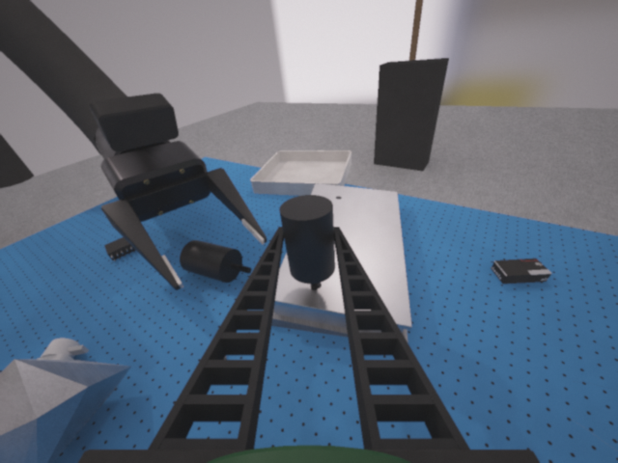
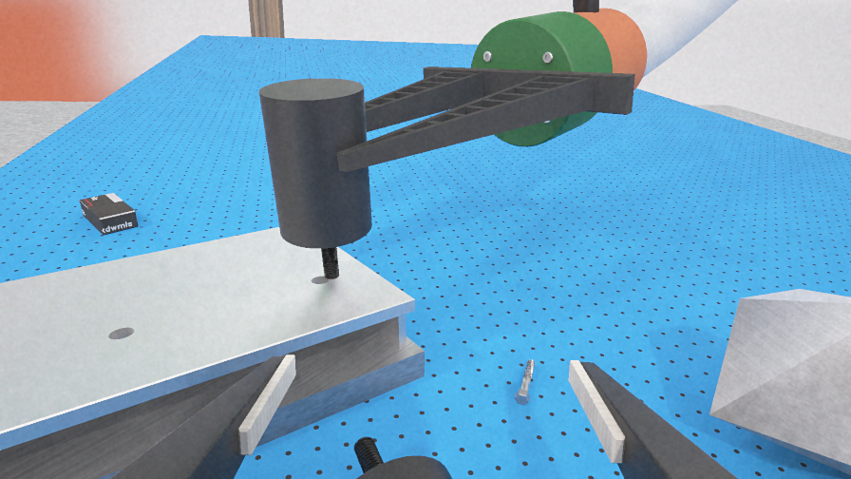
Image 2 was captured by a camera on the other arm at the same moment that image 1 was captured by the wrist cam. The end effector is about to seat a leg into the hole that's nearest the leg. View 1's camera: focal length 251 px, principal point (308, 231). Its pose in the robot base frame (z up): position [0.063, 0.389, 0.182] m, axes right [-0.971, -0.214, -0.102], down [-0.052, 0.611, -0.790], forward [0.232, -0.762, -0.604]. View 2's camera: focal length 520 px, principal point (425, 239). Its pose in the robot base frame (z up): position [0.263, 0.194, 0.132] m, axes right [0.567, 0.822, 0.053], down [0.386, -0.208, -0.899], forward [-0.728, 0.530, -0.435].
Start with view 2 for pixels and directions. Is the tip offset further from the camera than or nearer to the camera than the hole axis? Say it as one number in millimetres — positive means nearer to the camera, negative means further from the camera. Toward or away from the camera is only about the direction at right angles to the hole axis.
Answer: 0

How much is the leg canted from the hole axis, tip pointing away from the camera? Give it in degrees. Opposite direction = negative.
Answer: 7

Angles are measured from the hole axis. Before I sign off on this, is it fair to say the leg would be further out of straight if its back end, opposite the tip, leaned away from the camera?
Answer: No

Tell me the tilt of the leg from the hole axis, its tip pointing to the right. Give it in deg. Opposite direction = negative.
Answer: 1

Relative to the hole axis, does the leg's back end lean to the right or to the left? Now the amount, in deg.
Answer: left, 1 degree

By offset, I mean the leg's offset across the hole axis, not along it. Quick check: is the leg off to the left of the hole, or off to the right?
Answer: It's off to the right.
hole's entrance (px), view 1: (317, 284)
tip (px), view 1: (314, 288)
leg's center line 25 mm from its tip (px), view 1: (312, 263)
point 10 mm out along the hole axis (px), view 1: (317, 276)
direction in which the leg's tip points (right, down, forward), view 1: [0.09, 0.83, 0.55]
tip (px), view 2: (331, 275)
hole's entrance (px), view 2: (320, 280)
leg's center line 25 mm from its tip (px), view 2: (325, 217)
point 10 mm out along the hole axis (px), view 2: (318, 256)
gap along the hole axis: 1 mm
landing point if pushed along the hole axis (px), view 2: (332, 278)
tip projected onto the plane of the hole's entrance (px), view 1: (314, 288)
